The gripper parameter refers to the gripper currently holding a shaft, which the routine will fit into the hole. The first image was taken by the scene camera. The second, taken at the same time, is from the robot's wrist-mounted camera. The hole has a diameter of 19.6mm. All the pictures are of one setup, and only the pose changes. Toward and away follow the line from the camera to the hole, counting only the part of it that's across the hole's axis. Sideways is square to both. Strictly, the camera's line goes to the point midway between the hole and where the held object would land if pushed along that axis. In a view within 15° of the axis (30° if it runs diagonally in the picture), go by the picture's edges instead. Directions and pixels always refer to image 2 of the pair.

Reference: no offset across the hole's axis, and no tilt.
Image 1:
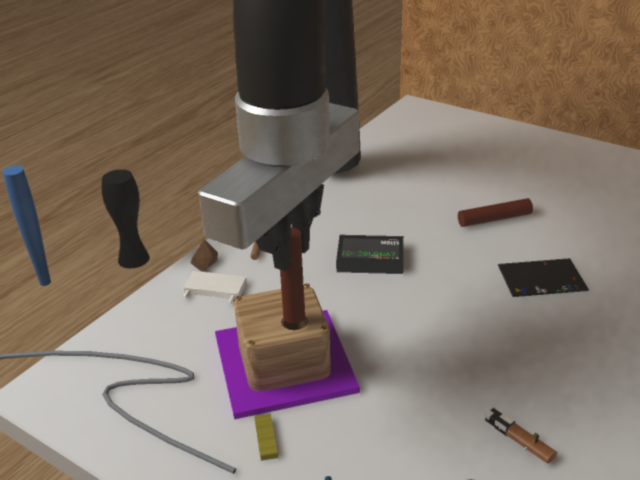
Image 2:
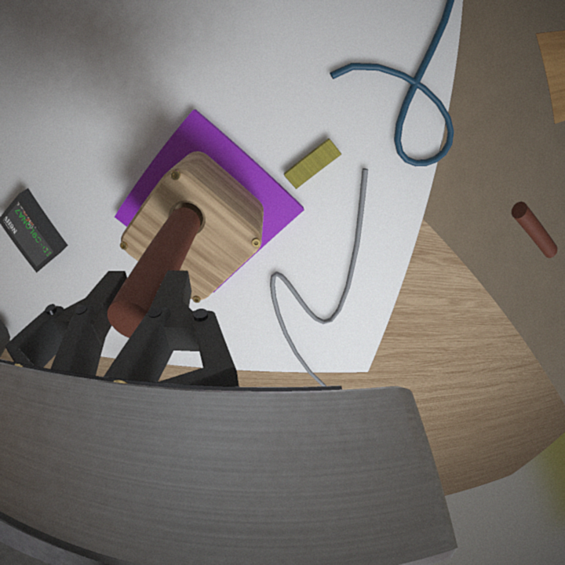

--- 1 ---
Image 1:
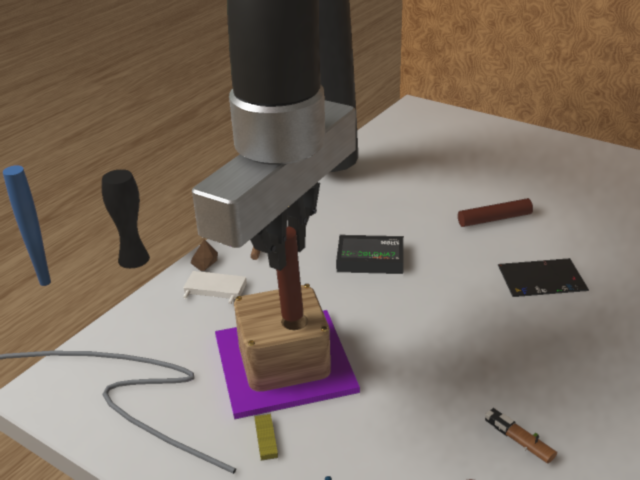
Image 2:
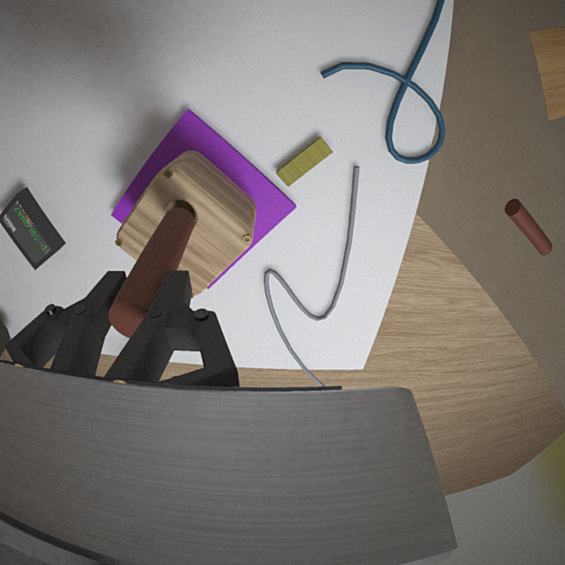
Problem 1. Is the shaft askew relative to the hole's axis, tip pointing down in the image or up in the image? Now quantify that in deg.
0°

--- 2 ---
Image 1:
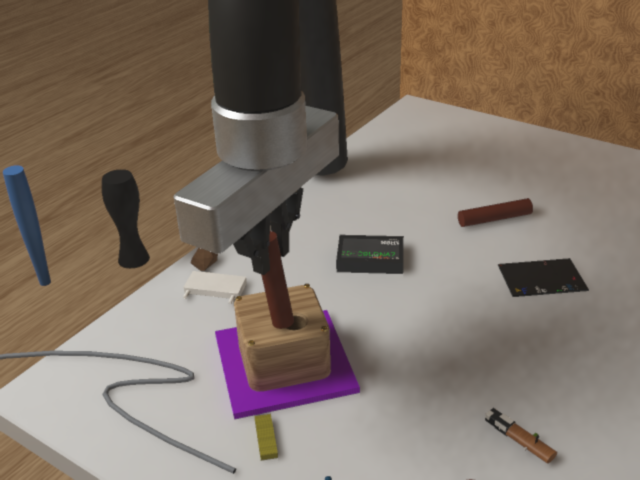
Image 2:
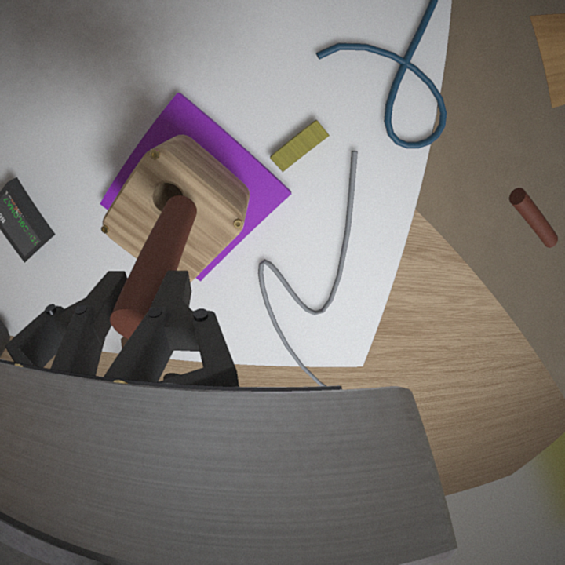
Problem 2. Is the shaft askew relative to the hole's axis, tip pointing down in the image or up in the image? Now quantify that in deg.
up, 7°
